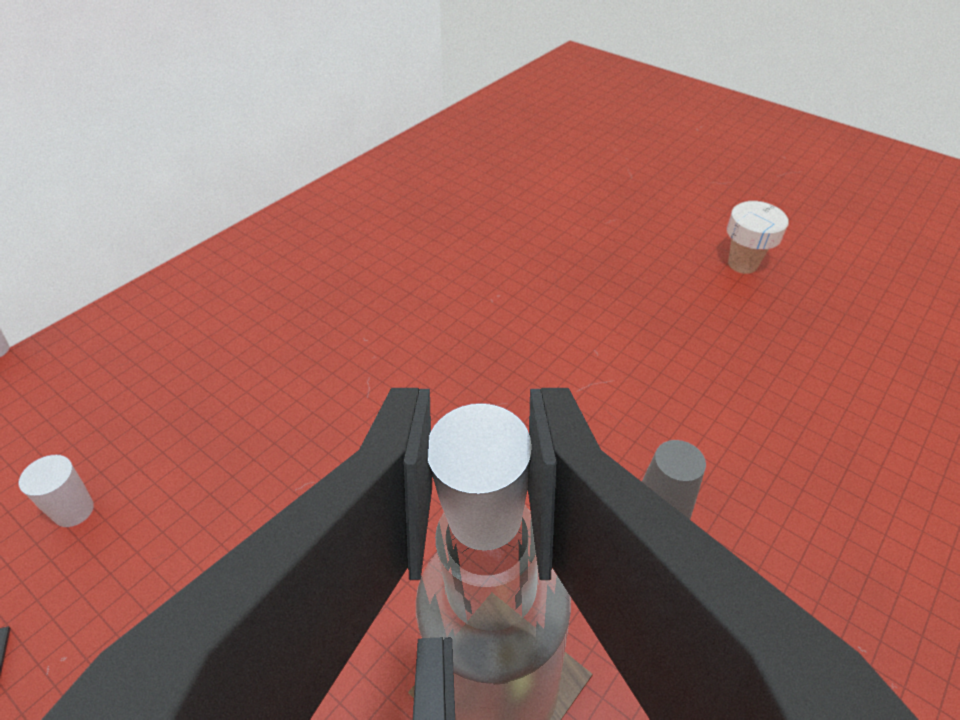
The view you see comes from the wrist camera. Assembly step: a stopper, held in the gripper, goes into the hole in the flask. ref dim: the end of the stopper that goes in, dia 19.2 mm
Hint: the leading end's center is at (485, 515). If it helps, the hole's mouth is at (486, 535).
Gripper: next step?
It's lined up and straight, so push it straight in.
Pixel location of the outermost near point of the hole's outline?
(490, 575)
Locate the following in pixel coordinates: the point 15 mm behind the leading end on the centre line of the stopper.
(482, 482)
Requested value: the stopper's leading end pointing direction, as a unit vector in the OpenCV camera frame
[0.05, 0.64, 0.77]
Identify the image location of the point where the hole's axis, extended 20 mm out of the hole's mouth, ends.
(483, 494)
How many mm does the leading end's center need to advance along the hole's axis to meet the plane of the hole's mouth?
10 mm
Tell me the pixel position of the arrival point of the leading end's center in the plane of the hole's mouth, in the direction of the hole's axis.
(486, 535)
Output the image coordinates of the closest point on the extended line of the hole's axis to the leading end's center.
(485, 515)
